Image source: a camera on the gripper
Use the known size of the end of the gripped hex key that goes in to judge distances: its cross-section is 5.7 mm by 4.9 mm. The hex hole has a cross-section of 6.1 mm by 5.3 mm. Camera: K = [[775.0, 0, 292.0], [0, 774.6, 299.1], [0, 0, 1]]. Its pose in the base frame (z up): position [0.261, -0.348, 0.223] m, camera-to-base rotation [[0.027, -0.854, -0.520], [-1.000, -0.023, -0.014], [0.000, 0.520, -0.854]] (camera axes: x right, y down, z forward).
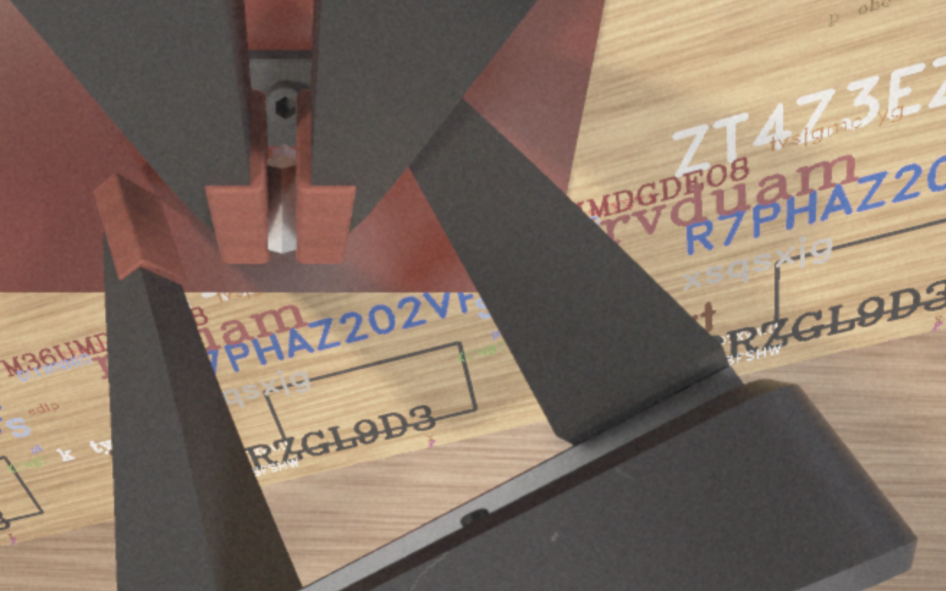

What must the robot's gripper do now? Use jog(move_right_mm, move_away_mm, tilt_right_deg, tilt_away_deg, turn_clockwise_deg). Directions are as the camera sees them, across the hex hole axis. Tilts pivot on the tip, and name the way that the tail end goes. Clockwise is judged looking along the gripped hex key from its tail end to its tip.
jog(0.0, 0.0, 0, 0, 0)
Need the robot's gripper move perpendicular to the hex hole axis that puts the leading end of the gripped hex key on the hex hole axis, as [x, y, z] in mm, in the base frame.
[0.0, 0.0, 0.0]
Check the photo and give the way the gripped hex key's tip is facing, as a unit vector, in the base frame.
[0.00, 0.00, -1.00]
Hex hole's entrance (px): [285, 107]
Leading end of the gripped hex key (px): [284, 155]
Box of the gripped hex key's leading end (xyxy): [272, 143, 295, 166]
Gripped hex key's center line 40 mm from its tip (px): [282, 237]
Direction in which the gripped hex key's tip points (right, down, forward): [0.00, -0.52, 0.85]
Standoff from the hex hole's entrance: 34.0 mm
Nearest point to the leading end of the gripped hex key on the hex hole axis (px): [284, 155]
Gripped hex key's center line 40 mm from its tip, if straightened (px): [282, 237]
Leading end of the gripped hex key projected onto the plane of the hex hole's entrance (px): [285, 107]
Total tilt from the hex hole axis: 0 degrees
